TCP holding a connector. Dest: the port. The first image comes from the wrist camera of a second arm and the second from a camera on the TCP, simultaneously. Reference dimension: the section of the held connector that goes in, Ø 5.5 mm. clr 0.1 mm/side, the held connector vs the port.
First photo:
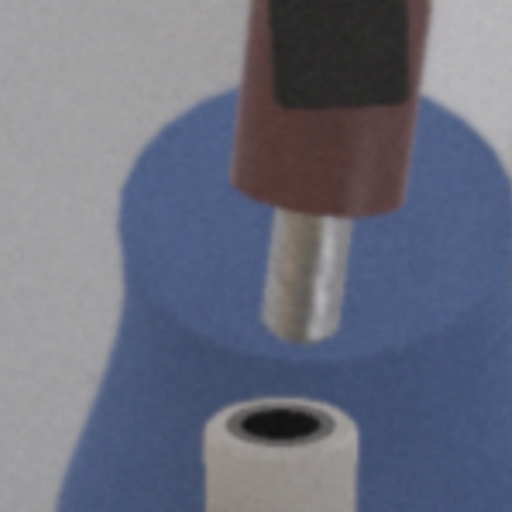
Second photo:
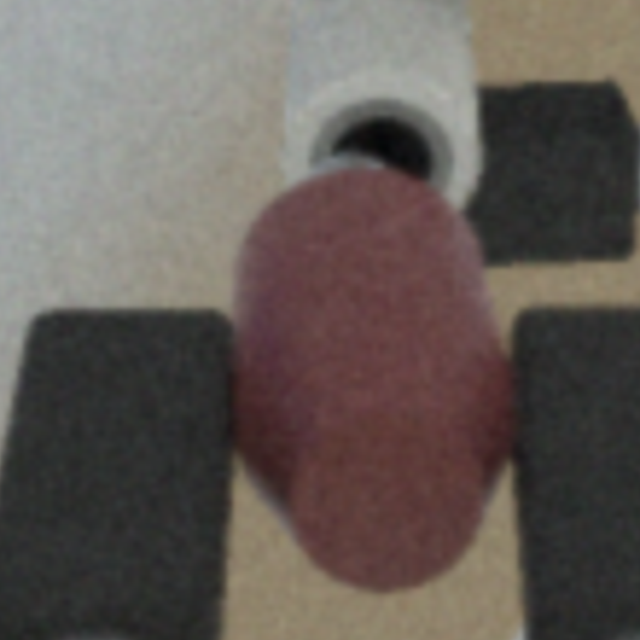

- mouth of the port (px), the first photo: (280, 424)
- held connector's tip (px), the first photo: (298, 333)
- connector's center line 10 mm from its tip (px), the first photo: (315, 201)
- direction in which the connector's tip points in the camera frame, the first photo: [-0.12, 0.95, 0.28]
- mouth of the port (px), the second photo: (381, 162)
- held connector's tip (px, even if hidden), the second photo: (346, 197)
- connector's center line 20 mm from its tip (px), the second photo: (370, 371)
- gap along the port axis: 6.2 mm
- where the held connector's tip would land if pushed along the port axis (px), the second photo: (347, 141)
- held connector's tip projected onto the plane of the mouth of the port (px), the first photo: (298, 414)
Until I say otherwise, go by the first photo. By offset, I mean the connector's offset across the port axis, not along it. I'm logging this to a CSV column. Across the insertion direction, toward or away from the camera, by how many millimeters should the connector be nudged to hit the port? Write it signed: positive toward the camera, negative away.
1.9
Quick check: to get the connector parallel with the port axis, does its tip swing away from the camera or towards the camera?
towards
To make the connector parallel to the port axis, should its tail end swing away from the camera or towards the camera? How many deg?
3° away
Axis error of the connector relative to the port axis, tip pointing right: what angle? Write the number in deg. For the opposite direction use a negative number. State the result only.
-7
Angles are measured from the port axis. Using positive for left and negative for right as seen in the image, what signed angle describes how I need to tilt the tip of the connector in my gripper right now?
-7°
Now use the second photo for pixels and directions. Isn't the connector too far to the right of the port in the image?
No
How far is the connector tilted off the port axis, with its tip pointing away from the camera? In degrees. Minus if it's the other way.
7
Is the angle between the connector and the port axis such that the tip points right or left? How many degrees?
4° left
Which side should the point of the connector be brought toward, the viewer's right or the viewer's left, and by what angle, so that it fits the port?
The viewer's right, 4°
